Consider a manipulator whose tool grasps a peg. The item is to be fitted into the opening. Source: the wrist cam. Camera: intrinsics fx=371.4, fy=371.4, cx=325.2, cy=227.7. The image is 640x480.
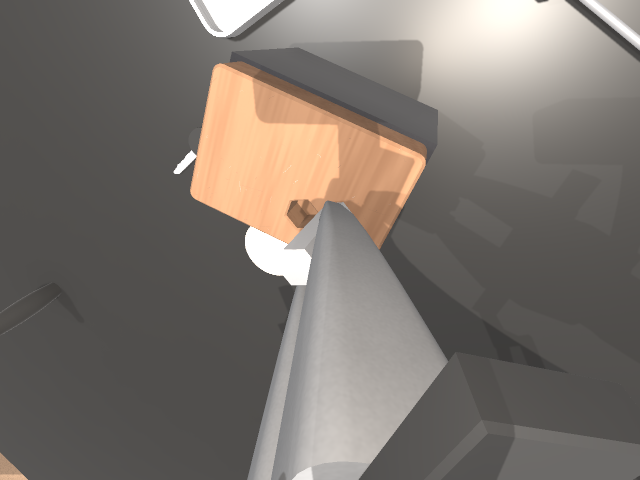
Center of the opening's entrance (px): [301, 215]
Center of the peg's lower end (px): [337, 216]
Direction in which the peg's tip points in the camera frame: [0.30, -0.37, 0.88]
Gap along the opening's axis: 5.5 mm
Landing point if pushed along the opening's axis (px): [340, 211]

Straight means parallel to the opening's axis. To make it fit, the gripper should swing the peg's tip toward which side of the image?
Left

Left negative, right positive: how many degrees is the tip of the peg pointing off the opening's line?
2°

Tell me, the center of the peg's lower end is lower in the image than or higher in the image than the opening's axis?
Higher

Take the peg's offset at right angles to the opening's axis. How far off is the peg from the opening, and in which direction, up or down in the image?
3.8 mm up

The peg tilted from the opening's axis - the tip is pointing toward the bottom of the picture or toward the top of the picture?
Down

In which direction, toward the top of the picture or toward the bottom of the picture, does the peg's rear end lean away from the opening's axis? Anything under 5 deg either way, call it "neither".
neither

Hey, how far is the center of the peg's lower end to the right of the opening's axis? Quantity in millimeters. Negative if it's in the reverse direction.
17.2

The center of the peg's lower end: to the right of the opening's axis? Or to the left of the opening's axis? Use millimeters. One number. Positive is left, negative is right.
-17.2
